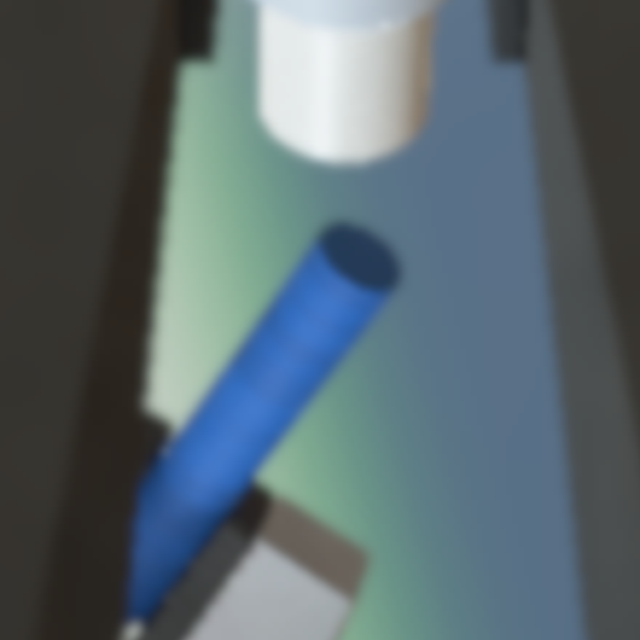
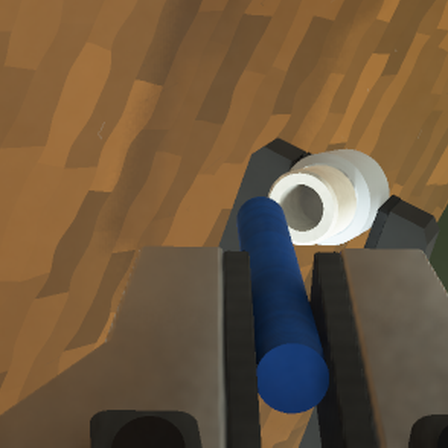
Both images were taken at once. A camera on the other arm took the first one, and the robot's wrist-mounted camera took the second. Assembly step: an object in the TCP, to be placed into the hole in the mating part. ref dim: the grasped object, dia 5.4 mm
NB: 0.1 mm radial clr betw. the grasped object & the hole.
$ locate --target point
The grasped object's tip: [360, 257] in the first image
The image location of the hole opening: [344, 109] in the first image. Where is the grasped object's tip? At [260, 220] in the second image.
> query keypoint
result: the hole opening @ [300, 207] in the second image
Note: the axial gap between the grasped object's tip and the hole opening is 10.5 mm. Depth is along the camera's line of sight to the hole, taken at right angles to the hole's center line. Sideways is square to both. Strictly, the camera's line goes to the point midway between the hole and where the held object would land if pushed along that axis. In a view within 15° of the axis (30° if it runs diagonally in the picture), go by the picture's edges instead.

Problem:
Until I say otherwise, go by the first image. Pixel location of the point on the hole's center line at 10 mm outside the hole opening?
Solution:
[340, 240]
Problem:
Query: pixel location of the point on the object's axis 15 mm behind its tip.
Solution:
[241, 420]
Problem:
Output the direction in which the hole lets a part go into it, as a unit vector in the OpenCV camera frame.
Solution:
[0.04, -0.84, -0.54]
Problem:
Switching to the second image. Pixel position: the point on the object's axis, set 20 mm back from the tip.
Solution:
[276, 299]
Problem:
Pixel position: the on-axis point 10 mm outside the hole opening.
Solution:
[273, 217]
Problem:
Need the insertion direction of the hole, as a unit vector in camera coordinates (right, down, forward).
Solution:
[0.42, 0.10, 0.90]
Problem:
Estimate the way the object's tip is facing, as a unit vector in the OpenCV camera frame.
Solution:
[0.01, -0.11, 0.99]
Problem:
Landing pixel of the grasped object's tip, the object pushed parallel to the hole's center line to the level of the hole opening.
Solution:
[290, 209]
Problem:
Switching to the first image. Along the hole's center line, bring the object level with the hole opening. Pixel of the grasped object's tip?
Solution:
[365, 119]
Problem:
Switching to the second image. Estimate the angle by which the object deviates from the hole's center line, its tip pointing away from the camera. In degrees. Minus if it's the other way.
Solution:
18.2
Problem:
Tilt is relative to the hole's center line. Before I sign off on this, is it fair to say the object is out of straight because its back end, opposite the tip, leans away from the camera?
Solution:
No
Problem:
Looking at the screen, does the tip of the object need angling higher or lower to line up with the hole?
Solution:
Lower
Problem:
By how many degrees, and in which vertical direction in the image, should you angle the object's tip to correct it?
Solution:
20.2° down
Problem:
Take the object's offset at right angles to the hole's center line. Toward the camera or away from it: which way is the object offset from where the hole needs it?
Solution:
Away
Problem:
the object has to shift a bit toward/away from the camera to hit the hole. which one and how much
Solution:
toward, 1.4 mm
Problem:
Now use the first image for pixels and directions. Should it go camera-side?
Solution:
No.
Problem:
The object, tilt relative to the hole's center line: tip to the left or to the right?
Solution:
Right
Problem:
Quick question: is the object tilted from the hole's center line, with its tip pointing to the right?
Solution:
Yes
